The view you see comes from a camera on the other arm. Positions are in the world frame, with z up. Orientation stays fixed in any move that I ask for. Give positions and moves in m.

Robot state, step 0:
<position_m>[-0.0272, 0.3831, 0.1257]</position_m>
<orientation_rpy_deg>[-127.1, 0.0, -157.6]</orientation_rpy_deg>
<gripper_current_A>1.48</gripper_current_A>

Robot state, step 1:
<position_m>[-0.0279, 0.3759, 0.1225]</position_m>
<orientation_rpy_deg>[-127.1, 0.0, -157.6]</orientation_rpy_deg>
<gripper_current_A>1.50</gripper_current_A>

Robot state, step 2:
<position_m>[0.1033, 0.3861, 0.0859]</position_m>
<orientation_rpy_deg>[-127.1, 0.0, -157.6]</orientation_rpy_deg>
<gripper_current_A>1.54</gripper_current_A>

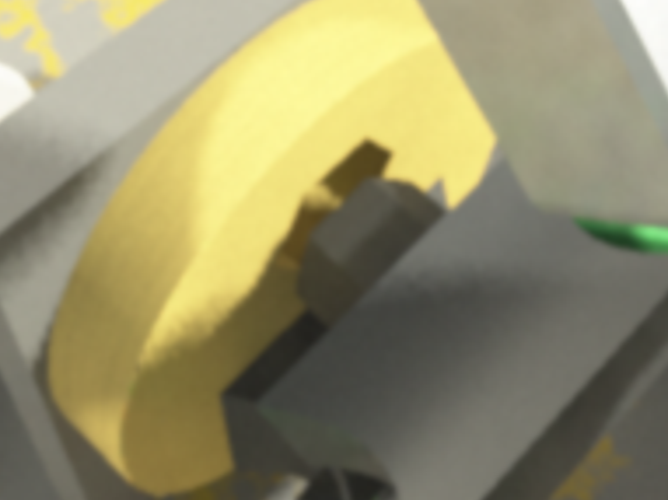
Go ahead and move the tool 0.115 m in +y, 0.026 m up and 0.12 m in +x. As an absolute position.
[0.2233, 0.5011, 0.1119]
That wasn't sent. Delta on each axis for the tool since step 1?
[0.1312, 0.0102, -0.0366]
